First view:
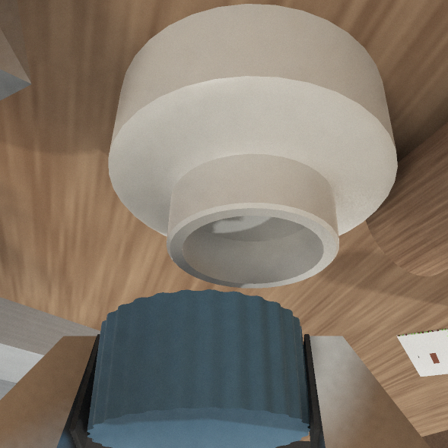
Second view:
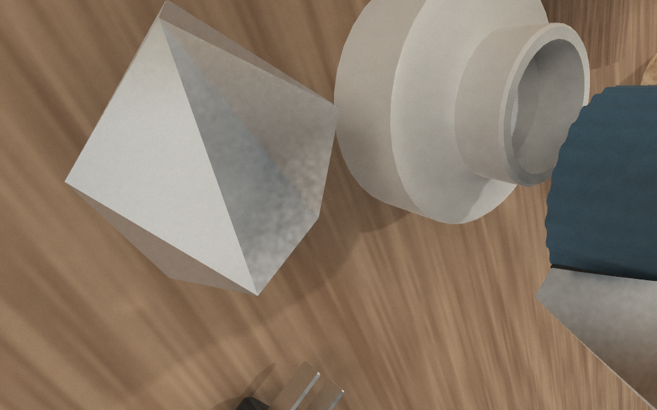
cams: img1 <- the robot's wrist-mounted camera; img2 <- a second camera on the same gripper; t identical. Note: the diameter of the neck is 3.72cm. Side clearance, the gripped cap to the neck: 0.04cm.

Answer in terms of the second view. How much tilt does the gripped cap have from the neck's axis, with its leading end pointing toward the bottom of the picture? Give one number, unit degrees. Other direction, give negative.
3

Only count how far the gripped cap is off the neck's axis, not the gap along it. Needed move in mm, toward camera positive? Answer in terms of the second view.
2.5 mm

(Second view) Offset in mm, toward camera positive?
-2.5 mm

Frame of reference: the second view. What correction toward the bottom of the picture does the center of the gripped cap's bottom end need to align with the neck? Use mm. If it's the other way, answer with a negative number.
-15.7
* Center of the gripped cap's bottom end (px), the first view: (202,333)
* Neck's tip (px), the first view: (252,253)
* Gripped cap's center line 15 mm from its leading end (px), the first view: (201,403)
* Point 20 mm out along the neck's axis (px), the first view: (253,343)
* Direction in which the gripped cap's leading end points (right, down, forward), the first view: [-0.03, -0.83, 0.55]
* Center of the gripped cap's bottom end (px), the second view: (599,188)
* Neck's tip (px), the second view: (550,109)
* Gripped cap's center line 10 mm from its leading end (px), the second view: (652,197)
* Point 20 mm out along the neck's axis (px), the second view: (647,117)
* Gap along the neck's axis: 13.9 mm
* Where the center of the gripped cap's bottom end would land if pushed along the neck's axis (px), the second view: (539,176)
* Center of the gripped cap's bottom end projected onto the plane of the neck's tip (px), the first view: (205,276)

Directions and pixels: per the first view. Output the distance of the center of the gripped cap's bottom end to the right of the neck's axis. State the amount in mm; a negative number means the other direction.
-10.5
